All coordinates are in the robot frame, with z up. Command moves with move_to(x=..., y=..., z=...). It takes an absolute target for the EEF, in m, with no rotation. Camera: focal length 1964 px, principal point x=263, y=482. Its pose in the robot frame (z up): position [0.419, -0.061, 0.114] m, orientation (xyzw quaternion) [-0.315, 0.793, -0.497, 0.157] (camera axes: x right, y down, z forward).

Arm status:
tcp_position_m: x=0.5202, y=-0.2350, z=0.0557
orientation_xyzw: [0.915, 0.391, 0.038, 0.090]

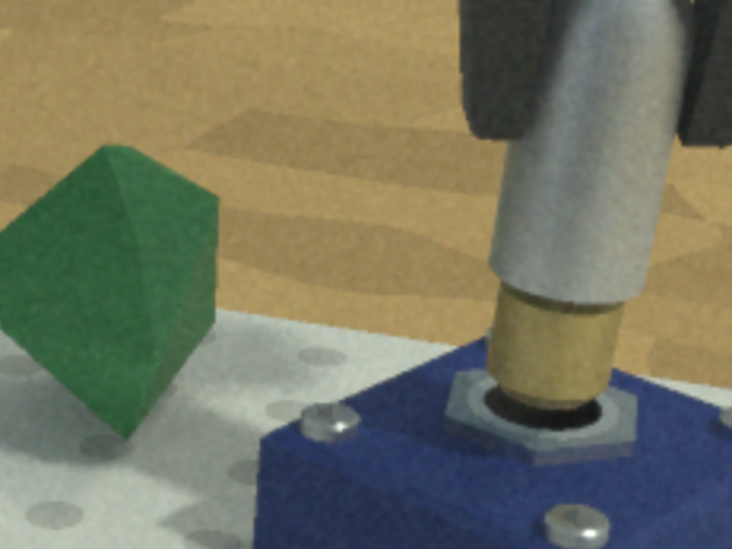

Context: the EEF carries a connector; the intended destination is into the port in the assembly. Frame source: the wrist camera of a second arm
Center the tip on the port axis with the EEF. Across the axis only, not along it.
move_to(x=0.5248, y=-0.2430, z=0.0557)
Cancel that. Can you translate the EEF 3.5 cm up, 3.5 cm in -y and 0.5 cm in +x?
move_to(x=0.5252, y=-0.2700, z=0.0907)
